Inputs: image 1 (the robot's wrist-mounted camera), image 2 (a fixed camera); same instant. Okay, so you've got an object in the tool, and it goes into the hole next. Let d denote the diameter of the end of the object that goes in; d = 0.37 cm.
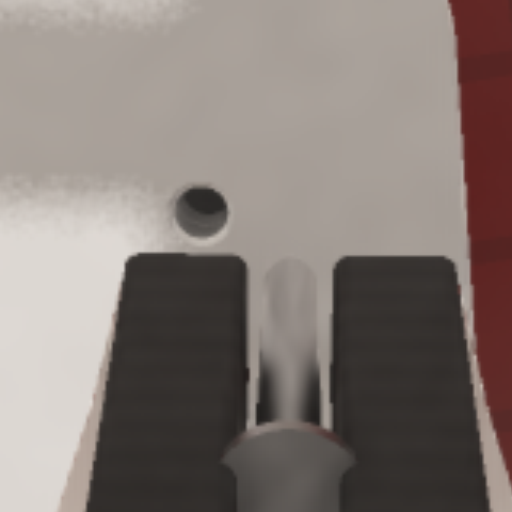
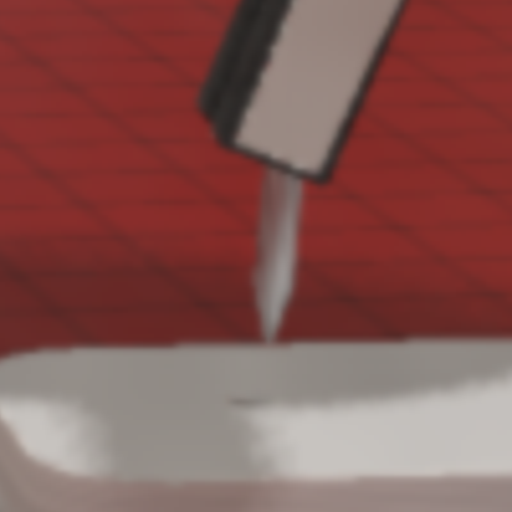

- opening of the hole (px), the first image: (200, 214)
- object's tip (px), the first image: (290, 256)
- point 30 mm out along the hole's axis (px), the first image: (159, 359)
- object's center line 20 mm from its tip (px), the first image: (289, 368)
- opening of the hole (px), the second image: (252, 399)
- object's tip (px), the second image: (268, 341)
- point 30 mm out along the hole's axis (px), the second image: (267, 77)
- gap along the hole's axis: 3.7 mm
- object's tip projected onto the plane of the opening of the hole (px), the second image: (267, 380)
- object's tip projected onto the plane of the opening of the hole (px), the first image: (291, 242)

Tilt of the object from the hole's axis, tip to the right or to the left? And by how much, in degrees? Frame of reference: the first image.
left, 1°

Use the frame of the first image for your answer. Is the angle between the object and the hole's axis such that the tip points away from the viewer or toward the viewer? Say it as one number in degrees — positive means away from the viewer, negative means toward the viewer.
-2

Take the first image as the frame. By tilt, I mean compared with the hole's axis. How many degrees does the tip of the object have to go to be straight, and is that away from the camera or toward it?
2°, away from the camera

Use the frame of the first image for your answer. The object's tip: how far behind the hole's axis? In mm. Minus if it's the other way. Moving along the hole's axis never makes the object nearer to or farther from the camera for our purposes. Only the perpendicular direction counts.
1.1

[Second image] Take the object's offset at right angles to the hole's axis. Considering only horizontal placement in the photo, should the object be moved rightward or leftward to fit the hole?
It should be moved leftward.
